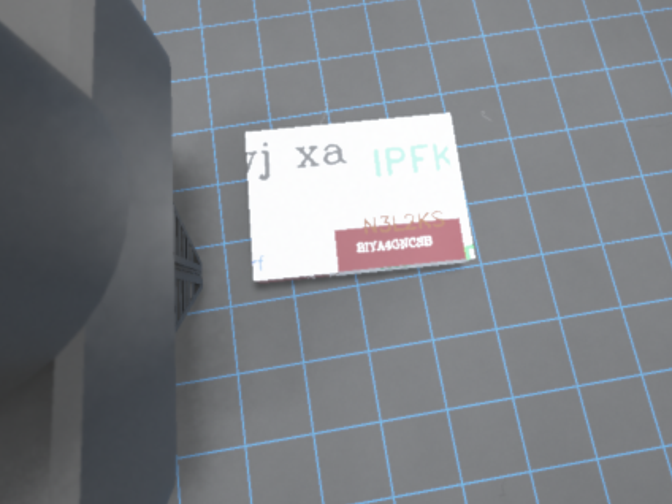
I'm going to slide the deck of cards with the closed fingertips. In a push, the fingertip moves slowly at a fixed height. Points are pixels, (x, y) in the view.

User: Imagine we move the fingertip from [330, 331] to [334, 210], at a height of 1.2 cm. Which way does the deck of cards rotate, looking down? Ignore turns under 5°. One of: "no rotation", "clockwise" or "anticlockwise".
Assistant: clockwise
